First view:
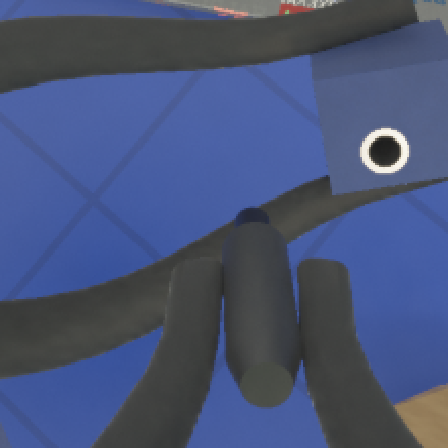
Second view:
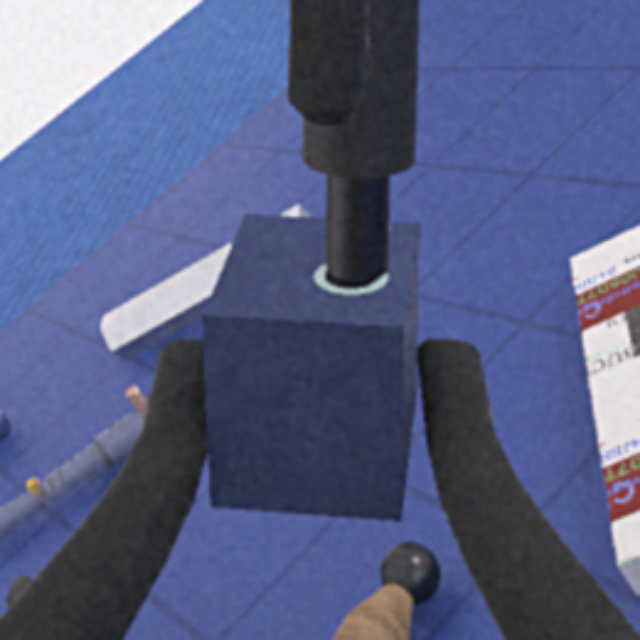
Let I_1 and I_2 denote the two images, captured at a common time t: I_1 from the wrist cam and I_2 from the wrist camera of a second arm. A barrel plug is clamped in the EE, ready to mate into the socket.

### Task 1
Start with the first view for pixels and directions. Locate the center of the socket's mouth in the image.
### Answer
(385, 151)
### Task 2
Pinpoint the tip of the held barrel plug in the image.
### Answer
(252, 220)
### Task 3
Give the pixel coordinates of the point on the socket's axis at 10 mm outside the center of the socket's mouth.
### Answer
(390, 175)
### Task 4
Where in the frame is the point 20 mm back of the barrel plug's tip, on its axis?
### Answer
(257, 280)
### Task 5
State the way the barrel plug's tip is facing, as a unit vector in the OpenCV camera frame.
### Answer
[-0.05, -0.30, 0.95]
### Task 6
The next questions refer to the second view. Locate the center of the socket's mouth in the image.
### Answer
(351, 276)
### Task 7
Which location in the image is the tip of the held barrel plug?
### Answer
(357, 276)
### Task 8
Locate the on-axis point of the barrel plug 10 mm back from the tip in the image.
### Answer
(358, 169)
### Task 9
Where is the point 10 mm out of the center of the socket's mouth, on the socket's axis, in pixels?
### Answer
(351, 190)
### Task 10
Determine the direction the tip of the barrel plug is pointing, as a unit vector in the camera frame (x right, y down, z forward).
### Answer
[-0.01, 0.96, 0.29]
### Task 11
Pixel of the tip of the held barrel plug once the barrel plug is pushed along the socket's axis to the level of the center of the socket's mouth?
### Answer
(357, 395)
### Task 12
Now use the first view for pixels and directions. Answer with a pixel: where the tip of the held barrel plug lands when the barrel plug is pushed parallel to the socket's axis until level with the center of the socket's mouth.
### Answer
(253, 189)
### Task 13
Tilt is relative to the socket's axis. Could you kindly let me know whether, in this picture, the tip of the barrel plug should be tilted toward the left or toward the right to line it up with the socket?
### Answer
The tip should be tilted toward the right.
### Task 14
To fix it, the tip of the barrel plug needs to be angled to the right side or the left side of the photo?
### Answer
It needs to be angled to the right side.
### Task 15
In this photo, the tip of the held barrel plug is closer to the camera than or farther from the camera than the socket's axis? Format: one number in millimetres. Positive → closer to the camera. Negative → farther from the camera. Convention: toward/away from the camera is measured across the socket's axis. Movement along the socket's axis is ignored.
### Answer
-5.0
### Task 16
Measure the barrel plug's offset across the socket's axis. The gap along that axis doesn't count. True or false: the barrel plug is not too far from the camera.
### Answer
False
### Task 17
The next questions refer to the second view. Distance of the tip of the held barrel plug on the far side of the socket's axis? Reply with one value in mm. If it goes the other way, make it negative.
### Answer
-22.8
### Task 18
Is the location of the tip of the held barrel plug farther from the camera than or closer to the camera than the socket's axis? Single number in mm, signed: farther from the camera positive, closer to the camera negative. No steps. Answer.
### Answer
-22.8
